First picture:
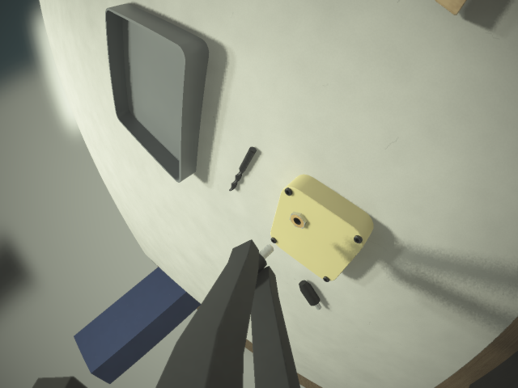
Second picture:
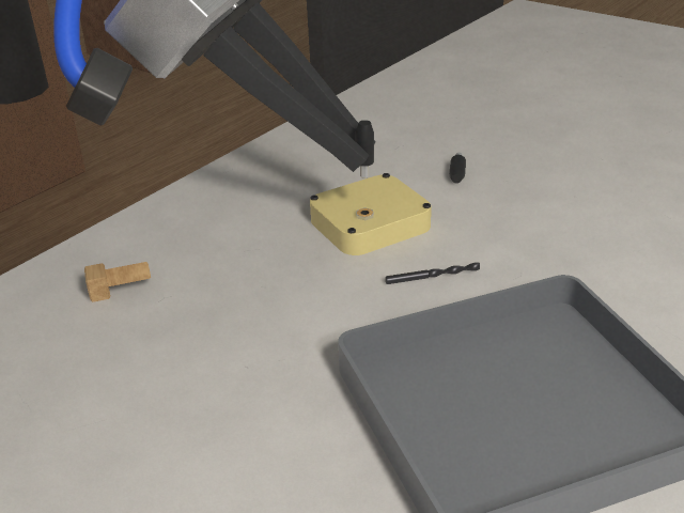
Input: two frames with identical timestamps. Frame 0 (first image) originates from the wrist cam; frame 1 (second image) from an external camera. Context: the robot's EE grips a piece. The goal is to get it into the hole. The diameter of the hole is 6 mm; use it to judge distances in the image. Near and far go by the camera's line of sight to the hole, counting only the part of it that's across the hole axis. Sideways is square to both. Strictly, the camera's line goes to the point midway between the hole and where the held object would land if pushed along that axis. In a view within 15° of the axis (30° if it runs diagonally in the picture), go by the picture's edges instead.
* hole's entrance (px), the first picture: [297, 221]
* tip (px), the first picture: [271, 247]
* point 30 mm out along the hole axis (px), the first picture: [269, 250]
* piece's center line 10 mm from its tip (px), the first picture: [260, 257]
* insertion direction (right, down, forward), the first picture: [0.64, -0.53, 0.56]
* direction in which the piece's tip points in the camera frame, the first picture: [0.66, -0.52, 0.54]
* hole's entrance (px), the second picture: [364, 212]
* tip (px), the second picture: [364, 176]
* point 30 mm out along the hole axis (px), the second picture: [363, 172]
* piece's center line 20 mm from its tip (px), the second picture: [364, 149]
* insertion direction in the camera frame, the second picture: [0.04, 0.83, 0.55]
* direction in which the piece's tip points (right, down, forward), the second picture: [0.01, 0.82, 0.57]
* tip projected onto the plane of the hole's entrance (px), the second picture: [365, 212]
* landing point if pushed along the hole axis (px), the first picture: [296, 220]
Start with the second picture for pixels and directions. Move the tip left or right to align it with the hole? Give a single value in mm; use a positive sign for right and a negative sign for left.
-0.5
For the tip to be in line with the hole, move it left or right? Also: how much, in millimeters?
0.5 mm left
